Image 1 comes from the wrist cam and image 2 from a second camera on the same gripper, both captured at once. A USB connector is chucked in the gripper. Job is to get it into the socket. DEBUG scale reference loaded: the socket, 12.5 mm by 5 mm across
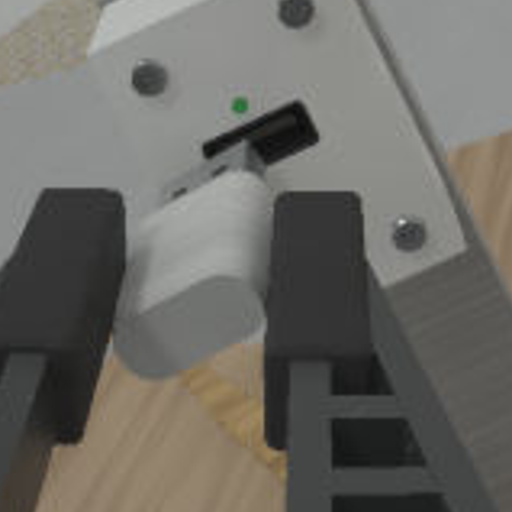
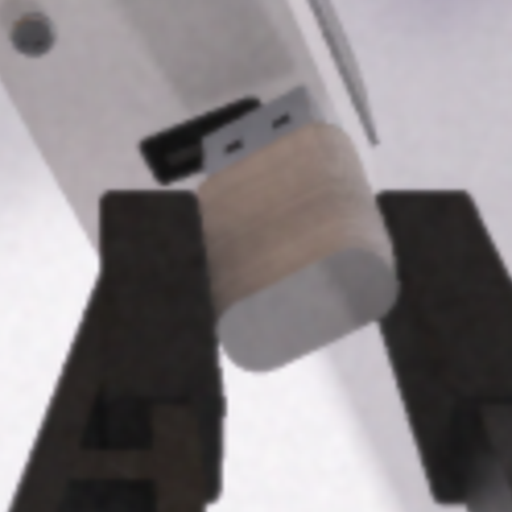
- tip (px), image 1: (214, 177)
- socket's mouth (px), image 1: (260, 143)
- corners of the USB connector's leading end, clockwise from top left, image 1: (160, 185), (247, 137), (267, 168), (181, 215)
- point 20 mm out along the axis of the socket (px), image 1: (261, 209)
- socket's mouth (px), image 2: (206, 141)
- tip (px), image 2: (262, 127)
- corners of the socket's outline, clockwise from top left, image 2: (141, 143), (253, 99), (272, 139), (161, 182)
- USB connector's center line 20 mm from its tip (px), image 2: (284, 221)
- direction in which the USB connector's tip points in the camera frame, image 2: [0.00, -0.45, 0.89]
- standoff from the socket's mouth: 2.9 mm
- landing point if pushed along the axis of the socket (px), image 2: (261, 115)
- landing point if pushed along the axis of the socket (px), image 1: (214, 168)
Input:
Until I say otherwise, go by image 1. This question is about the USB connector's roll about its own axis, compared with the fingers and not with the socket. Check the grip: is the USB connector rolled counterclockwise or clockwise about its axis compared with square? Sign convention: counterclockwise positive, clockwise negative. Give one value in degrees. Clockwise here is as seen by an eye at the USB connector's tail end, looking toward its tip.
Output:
31
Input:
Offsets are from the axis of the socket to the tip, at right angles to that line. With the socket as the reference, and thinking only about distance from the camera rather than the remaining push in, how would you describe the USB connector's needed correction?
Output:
Closer to the camera
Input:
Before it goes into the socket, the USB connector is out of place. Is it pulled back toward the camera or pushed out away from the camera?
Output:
Pushed out
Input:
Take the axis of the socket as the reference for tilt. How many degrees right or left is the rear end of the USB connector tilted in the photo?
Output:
3° left.
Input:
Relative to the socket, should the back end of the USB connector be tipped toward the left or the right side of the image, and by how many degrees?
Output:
Toward the right side, 3 degrees
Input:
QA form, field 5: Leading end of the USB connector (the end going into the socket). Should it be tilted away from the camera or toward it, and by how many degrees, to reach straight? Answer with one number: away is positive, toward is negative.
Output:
2°
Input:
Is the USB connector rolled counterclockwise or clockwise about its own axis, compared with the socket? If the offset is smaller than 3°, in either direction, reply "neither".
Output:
counterclockwise
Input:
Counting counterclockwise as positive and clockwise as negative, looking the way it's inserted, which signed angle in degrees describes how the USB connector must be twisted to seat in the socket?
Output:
-6°
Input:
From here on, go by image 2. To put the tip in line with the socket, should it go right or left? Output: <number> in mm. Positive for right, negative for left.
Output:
-5.8
